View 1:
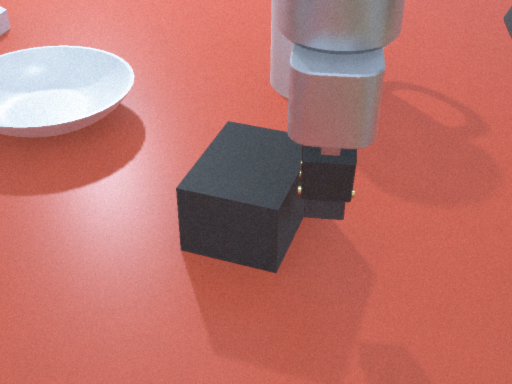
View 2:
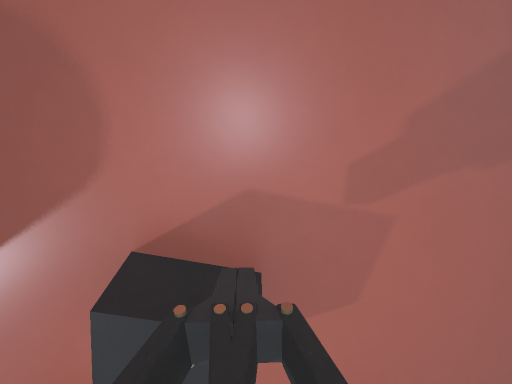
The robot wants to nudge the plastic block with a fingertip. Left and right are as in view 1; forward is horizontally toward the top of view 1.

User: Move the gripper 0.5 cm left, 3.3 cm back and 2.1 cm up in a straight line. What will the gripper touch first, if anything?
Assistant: Nothing
